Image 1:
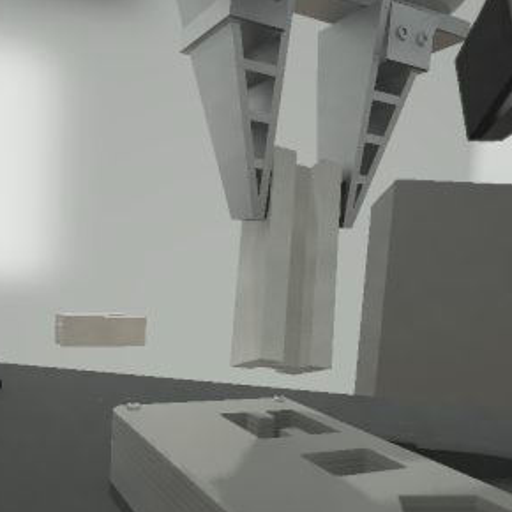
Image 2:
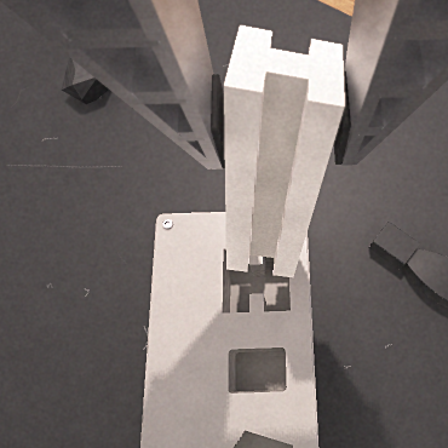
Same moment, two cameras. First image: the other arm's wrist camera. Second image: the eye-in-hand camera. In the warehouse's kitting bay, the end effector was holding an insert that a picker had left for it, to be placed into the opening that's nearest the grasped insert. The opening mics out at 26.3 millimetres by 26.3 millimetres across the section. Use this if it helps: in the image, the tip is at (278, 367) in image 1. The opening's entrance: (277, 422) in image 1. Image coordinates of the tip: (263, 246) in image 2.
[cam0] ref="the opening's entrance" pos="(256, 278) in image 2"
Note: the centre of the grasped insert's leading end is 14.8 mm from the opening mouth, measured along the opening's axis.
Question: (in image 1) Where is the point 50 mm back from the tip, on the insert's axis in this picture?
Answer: (289, 212)

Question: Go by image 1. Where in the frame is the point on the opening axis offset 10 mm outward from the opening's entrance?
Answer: (280, 389)

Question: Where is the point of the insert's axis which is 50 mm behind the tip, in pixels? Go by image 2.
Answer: (280, 125)

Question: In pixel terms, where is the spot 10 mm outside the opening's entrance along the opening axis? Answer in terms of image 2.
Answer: (253, 271)

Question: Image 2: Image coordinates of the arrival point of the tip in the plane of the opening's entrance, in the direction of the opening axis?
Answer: (265, 259)

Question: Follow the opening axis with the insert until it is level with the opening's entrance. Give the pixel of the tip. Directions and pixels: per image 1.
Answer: (275, 415)

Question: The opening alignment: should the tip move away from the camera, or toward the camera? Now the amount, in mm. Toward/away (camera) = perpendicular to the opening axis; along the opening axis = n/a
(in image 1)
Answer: toward, 8.8 mm

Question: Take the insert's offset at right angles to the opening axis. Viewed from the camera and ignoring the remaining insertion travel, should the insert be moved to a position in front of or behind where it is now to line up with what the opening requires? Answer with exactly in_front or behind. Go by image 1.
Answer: in_front

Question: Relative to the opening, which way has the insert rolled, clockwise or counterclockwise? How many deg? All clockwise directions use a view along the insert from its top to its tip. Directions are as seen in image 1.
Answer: clockwise, 6°

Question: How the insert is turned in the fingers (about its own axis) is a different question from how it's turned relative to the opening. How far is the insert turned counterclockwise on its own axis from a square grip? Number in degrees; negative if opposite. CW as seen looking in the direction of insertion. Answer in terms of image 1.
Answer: -5

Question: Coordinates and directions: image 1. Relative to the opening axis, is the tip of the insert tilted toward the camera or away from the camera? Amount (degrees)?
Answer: toward, 17°

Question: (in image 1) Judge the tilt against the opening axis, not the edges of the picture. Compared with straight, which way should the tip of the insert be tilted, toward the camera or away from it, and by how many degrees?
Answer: Away from the camera, 17°

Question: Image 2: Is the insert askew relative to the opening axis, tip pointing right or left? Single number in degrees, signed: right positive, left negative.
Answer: -12

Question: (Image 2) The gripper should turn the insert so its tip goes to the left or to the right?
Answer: So the tip goes to the right.
